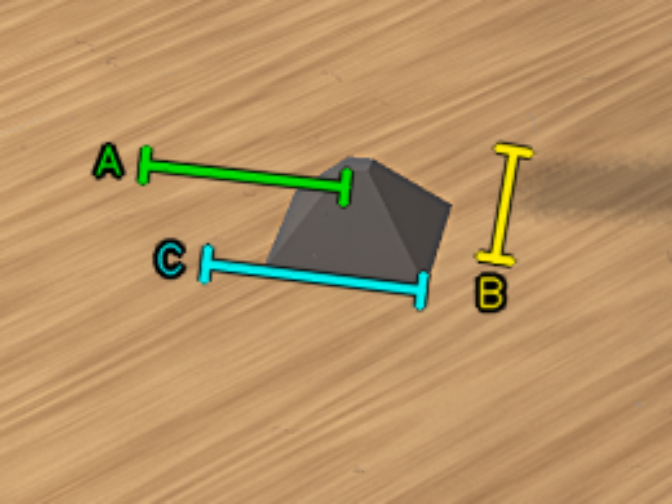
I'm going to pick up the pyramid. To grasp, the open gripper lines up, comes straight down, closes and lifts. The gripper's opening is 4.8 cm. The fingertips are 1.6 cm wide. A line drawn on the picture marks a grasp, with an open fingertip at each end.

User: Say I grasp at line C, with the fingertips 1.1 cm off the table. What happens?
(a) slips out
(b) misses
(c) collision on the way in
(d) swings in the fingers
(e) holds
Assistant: b
